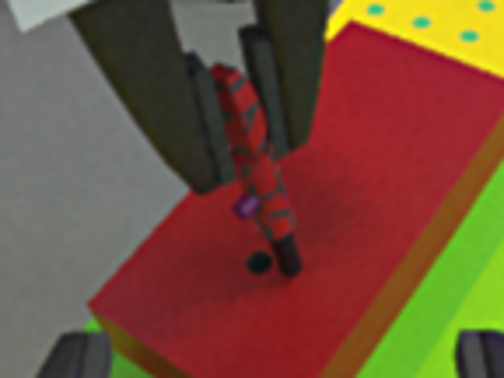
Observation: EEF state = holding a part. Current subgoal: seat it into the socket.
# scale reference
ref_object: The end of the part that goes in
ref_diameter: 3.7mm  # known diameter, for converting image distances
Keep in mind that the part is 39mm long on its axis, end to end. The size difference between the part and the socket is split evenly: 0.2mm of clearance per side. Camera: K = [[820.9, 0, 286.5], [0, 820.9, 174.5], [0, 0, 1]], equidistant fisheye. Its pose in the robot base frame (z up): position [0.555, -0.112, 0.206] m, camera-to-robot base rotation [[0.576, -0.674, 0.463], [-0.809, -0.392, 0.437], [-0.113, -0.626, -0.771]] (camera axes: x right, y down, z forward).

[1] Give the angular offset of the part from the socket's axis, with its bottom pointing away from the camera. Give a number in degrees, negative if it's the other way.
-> -6
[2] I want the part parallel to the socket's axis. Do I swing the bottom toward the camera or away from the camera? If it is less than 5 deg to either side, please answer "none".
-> Away
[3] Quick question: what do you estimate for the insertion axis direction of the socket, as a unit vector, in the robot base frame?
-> [0.00, 0.00, -1.00]
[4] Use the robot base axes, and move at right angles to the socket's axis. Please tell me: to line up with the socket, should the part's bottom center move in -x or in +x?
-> -x
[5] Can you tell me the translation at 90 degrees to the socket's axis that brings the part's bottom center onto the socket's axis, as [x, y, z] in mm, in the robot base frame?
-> [-1.0, 5.6, 0.0]
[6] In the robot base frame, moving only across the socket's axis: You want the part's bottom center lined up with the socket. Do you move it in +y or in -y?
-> +y
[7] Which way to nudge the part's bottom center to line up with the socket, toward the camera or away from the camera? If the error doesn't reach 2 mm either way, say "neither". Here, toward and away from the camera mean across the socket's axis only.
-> Away
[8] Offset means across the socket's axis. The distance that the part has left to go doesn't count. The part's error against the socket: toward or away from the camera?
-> Toward
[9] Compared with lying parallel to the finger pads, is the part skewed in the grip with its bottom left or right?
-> Right
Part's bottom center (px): [291, 268]
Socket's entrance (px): [259, 262]
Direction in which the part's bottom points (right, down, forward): [0.22, 0.68, 0.70]
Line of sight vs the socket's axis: 34 deg
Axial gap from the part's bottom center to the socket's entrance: 1.5 mm
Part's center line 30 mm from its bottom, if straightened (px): [264, 136]
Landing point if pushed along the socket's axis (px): [292, 273]
